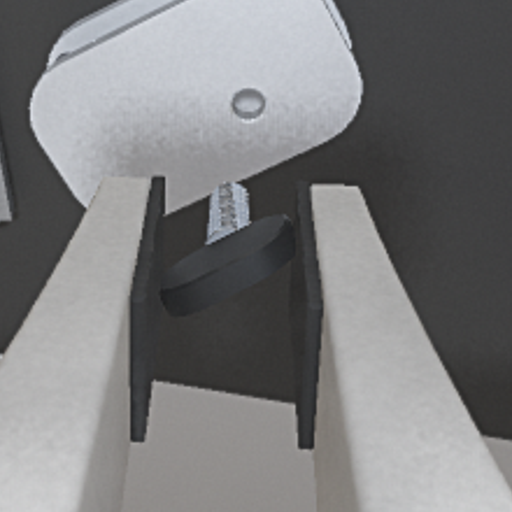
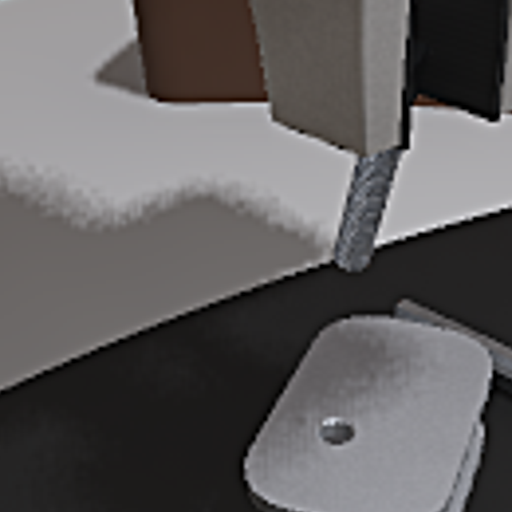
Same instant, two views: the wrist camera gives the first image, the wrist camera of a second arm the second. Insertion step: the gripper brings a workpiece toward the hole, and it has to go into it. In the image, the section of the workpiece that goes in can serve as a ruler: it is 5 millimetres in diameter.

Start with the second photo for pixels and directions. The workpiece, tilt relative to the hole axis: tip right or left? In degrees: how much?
Left, 12 degrees

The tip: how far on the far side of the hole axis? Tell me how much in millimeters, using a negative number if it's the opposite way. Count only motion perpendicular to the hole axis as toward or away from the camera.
+1.3

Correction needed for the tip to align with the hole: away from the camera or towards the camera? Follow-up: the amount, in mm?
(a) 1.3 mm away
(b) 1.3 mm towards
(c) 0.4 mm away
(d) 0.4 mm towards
b

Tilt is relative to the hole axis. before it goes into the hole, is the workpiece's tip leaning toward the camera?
no

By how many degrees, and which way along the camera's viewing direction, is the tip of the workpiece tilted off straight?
13° away from the camera

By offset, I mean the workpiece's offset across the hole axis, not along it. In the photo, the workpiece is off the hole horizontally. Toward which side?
The right side

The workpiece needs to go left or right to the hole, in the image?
Left
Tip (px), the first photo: (229, 200)
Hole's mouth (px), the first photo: (248, 105)
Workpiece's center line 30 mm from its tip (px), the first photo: (227, 271)
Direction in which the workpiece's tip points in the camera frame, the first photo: [0.03, -0.06, 1.00]
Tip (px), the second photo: (350, 259)
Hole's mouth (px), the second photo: (336, 431)
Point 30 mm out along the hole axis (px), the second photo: (330, 266)
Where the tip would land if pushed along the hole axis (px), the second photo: (353, 425)
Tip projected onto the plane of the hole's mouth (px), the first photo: (231, 100)
